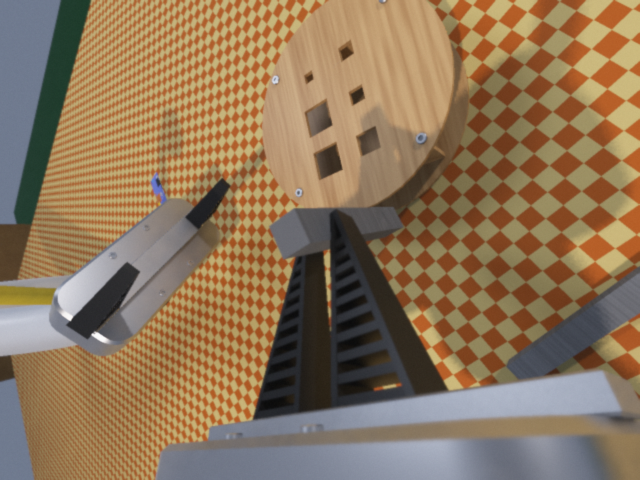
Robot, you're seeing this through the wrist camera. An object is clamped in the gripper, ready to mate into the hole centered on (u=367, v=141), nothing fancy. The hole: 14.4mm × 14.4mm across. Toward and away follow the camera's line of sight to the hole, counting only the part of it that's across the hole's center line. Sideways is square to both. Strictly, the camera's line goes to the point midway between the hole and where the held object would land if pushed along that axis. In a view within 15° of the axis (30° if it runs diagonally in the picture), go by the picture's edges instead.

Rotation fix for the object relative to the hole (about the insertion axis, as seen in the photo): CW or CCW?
CW
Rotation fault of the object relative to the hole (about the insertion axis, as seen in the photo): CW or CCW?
CCW
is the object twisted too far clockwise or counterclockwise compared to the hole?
counterclockwise
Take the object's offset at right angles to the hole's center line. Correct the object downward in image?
No
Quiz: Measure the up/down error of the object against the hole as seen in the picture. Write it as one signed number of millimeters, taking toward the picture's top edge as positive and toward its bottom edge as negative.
-41 mm
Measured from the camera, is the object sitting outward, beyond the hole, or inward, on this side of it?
Inward
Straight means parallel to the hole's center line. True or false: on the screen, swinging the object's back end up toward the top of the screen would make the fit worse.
False
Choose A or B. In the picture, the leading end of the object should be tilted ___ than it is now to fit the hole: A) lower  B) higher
A
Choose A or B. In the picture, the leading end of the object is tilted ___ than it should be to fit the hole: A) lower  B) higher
B
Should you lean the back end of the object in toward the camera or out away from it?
away
